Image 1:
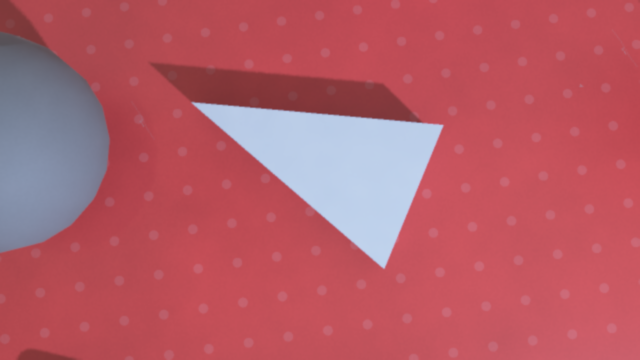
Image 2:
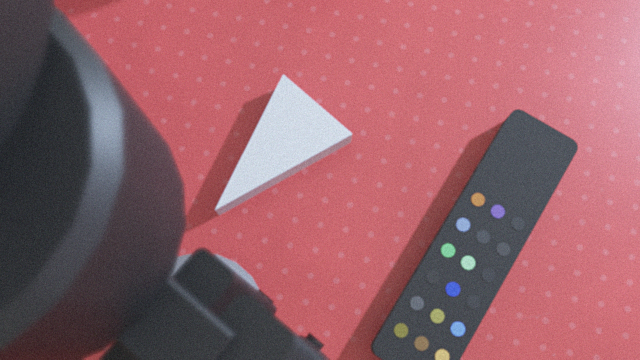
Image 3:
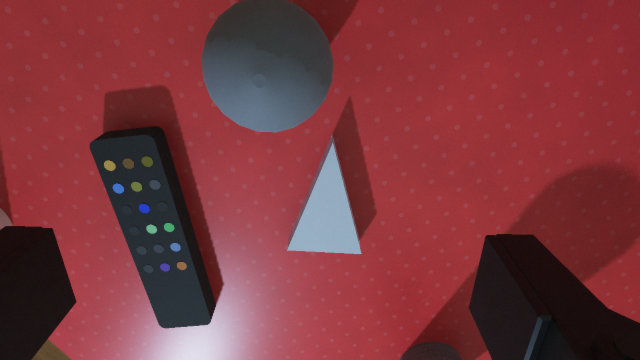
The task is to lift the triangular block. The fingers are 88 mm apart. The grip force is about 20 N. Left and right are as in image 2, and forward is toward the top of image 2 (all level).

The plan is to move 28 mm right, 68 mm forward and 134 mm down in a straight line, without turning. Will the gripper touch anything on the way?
No
